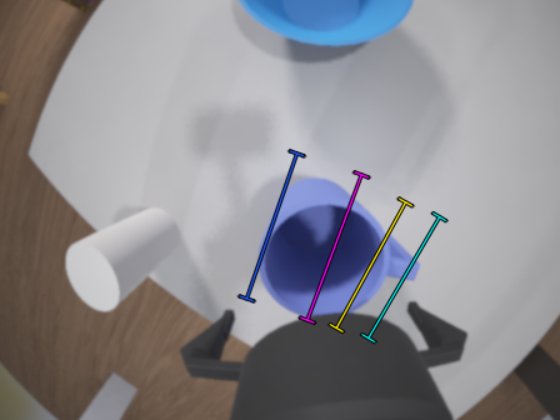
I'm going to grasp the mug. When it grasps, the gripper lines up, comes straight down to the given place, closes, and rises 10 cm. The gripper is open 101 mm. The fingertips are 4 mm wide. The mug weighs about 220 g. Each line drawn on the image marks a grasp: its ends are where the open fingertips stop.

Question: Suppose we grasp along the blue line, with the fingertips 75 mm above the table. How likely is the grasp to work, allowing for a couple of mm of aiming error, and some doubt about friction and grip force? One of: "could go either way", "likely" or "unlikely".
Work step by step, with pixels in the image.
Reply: Open fingertips: [246, 298] and [296, 153]
Way in: clear.
The fingers overlap it by 23 mm from their tips.
They meet a corner or a slope.
That's too steep for friction to hold.
Answer: unlikely
